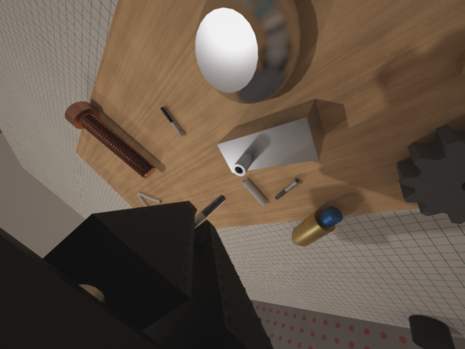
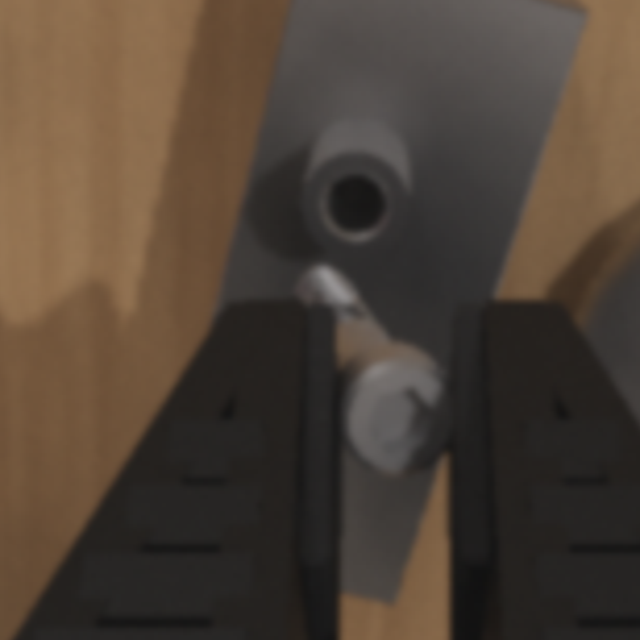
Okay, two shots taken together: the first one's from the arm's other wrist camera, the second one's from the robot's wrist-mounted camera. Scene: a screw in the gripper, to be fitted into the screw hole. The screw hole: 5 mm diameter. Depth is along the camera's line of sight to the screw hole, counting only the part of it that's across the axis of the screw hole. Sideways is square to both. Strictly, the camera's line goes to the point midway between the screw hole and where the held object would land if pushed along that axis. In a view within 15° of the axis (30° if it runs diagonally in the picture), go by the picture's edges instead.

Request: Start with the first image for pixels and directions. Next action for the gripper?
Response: Swing the screw's tail end 11 degrees to the right, pivoting on its leading end. Move the screw 1.9 mm to the left. Then guide it straight in.

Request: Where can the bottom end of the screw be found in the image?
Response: (223, 197)

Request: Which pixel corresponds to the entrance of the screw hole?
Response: (238, 170)

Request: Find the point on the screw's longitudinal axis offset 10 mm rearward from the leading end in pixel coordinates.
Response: (210, 208)

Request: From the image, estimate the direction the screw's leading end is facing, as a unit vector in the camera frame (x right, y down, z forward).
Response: [0.60, -0.47, 0.64]

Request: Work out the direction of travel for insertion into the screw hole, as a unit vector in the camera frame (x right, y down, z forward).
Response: [0.45, -0.59, 0.67]

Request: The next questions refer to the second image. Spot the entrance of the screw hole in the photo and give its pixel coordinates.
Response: (355, 205)

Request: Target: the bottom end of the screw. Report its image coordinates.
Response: (321, 295)

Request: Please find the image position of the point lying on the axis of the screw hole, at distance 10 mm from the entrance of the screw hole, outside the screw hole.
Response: (352, 238)

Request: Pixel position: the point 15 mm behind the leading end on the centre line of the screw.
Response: (356, 349)

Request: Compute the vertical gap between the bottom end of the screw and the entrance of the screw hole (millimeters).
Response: 22.9

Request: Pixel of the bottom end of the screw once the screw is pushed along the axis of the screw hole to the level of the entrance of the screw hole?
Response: (333, 210)

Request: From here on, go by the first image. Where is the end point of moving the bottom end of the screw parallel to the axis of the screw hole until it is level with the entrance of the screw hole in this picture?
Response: (241, 172)
